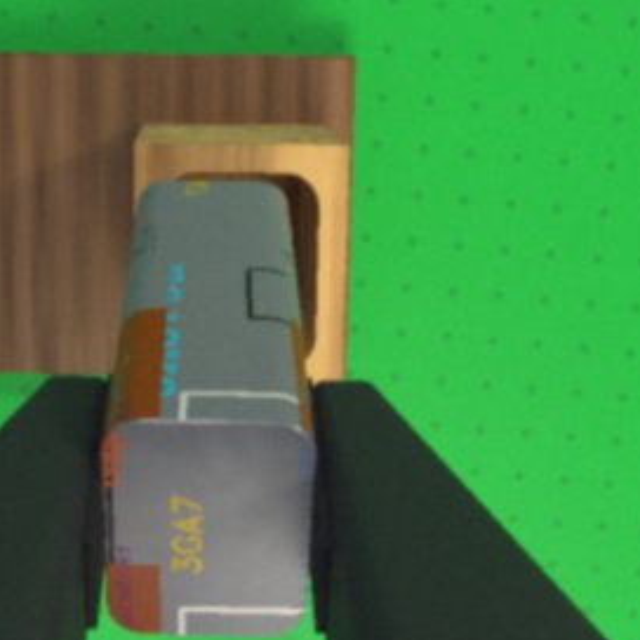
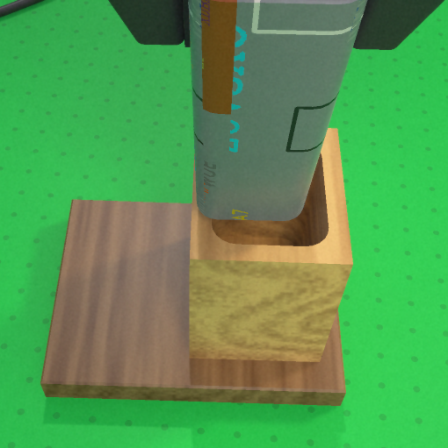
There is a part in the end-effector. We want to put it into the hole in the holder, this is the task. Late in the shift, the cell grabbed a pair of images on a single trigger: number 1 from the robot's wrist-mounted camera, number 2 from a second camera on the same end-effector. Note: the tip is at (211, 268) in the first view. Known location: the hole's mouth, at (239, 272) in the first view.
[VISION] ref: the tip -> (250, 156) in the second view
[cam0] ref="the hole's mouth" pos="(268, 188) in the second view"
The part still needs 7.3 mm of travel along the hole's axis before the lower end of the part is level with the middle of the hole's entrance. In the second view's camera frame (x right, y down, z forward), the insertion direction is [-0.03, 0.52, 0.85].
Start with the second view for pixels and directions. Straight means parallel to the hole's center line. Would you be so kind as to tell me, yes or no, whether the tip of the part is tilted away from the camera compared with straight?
Yes

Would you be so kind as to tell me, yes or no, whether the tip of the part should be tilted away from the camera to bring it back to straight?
No

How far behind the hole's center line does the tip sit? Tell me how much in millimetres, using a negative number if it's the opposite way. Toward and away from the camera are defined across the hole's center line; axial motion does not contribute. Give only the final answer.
1.4

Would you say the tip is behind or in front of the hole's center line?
behind

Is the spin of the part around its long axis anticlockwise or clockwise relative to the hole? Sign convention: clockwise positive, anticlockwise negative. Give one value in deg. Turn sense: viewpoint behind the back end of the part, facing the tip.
0

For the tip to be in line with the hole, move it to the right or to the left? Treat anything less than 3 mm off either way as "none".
right

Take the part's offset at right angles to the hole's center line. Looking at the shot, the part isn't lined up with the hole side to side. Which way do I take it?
Right
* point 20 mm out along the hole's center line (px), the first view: (245, 299)
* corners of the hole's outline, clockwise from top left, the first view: (161, 171), (320, 172), (315, 370), (160, 369)
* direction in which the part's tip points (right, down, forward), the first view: [0.02, -0.45, 0.89]
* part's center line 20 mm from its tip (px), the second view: (257, 100)
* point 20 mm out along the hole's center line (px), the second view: (279, 115)
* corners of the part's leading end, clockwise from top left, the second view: (199, 95), (302, 97), (304, 221), (195, 219)
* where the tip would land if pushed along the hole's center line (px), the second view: (247, 181)
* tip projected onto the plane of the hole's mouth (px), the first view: (210, 260)
